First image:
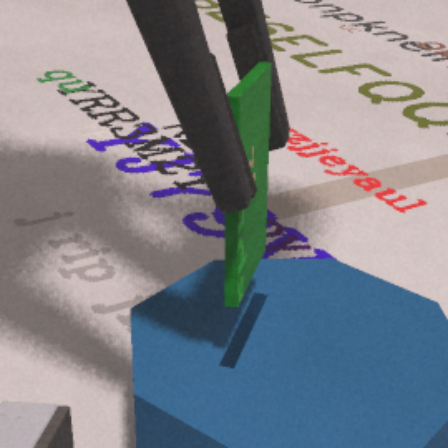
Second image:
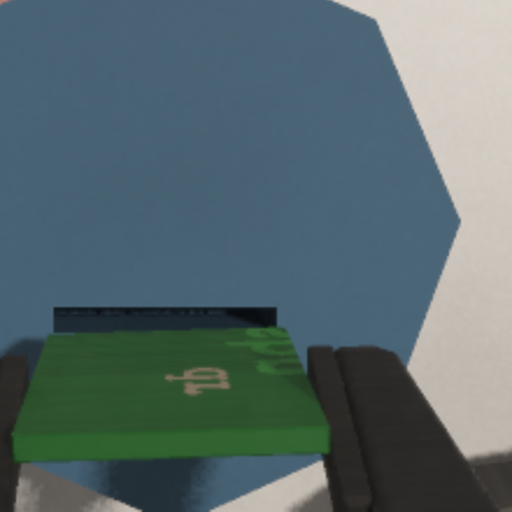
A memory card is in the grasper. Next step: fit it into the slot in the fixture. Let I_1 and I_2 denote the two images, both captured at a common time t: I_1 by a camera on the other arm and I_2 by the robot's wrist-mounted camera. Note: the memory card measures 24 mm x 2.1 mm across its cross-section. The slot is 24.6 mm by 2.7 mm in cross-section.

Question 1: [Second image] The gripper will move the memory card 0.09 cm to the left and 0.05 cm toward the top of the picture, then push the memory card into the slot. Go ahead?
Not yet. That move goes the wrong way. Tilt the memory card's back end 5° to the right and 4° toward the top of the picture, pivoting on its leading end. Twist it 3° clockwise, as seen from its back end. Move the memory card 0.09 cm to the right and 0.05 cm toward the top of the picture. Then guide it straight in.
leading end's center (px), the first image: (246, 277)
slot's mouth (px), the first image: (245, 327)
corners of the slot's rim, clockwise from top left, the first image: (254, 292), (268, 294), (234, 368), (218, 365)
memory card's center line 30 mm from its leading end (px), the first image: (249, 91)
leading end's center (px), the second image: (167, 340)
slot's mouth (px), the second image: (166, 319)
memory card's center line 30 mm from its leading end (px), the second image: (170, 436)
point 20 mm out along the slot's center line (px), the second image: (187, 353)
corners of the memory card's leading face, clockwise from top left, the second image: (48, 333), (285, 326), (286, 347), (49, 354)
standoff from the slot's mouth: 0.99 cm
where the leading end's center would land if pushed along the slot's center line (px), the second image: (157, 324)
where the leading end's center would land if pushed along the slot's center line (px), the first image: (243, 324)
